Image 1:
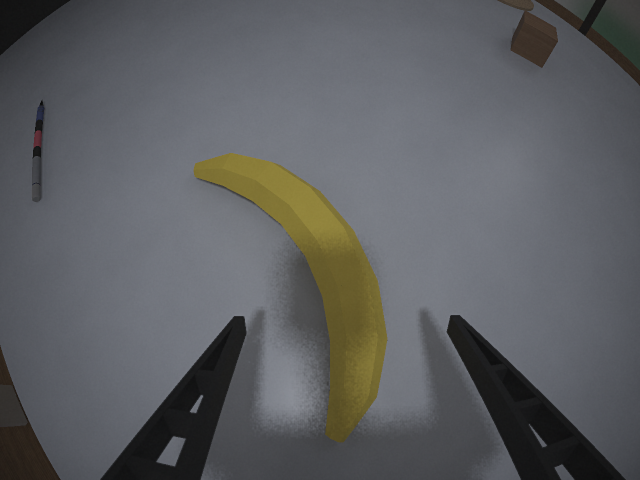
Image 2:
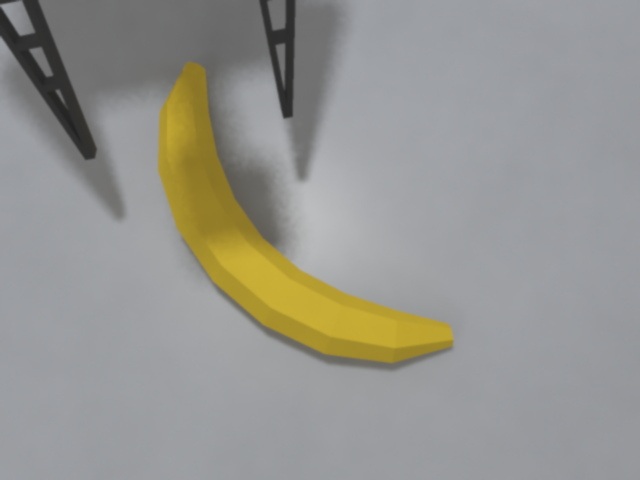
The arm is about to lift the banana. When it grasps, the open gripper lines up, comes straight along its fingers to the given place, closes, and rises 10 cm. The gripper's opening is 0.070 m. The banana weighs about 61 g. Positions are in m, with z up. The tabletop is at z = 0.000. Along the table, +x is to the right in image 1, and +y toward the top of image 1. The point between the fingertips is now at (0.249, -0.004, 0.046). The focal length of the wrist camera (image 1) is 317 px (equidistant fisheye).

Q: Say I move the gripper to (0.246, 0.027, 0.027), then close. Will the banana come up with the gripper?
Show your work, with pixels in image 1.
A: Open fingertips: (251, 256) and (416, 257)
Their height above the table: 0.027 m
Way in: clear.
Between the pads: nothing. They close 0.003 m short of it.
Answer: No.
